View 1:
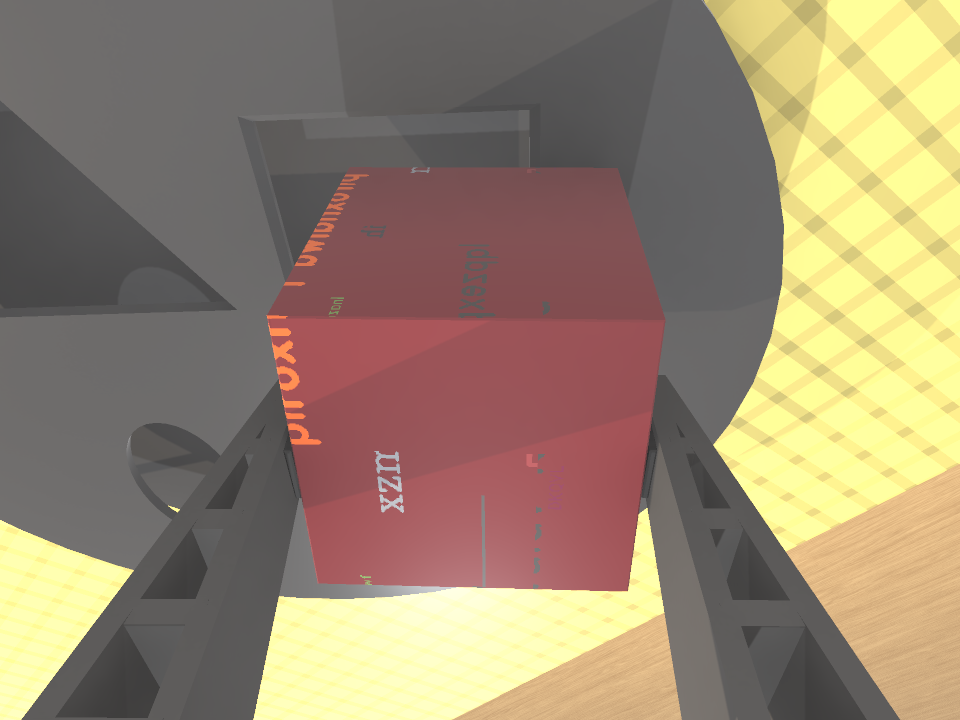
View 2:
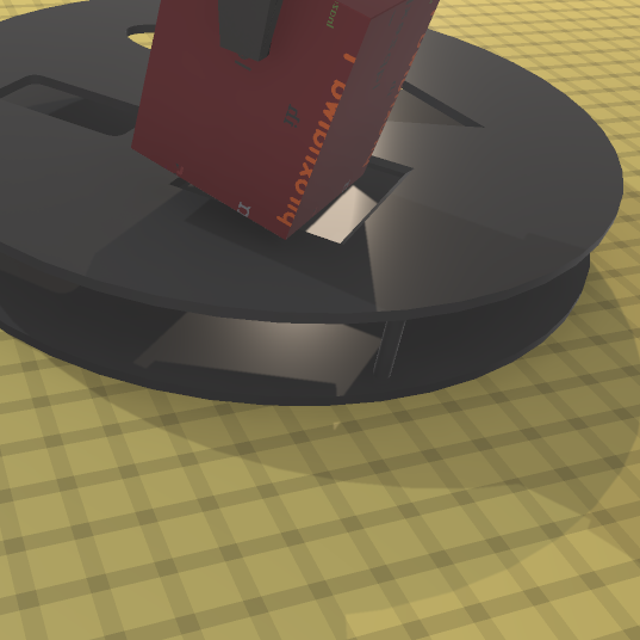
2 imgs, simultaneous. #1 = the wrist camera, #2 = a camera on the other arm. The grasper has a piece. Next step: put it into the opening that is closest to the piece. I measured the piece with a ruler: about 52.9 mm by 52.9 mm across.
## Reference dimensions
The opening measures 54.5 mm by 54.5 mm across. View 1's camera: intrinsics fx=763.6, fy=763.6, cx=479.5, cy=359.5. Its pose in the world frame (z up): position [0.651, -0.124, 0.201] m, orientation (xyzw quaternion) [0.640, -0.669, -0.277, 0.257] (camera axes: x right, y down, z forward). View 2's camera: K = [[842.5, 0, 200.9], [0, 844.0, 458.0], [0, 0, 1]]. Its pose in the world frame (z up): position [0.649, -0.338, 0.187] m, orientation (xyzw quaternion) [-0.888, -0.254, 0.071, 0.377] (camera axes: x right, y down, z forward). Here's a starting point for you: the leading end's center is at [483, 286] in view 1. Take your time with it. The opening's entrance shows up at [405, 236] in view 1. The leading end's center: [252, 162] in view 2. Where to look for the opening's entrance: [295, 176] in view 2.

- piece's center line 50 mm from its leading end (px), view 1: [471, 430]
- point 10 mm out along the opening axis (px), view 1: [401, 264]
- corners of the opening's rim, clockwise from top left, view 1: [250, 125], [529, 113], [530, 325], [307, 331]
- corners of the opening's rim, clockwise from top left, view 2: [177, 183], [259, 123], [406, 168], [339, 239]
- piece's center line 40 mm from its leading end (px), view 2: [295, 28]
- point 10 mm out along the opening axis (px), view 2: [300, 145]
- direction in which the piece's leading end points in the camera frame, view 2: [-0.24, 0.63, 0.74]
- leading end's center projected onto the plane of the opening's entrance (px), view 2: [249, 189]
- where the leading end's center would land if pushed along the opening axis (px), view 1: [484, 262]
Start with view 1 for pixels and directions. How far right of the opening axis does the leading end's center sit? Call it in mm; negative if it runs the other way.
17.8
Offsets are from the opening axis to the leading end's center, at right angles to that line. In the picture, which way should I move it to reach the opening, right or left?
left
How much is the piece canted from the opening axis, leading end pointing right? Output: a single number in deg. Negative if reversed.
3.0
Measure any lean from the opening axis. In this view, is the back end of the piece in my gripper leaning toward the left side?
Yes
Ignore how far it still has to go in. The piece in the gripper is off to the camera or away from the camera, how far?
Away from the camera, 5.4 mm.
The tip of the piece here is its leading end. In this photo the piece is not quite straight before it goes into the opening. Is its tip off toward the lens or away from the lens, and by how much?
Away from the lens, 11.0°
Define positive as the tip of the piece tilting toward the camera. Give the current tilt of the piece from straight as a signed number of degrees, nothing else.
-11.0
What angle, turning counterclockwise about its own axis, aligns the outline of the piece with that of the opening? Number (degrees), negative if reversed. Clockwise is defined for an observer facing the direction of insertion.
1.7
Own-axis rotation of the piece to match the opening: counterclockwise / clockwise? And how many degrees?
counterclockwise, 1.7 deg
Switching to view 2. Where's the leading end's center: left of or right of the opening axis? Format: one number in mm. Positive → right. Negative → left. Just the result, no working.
-13.8
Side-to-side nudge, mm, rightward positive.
13.8 mm
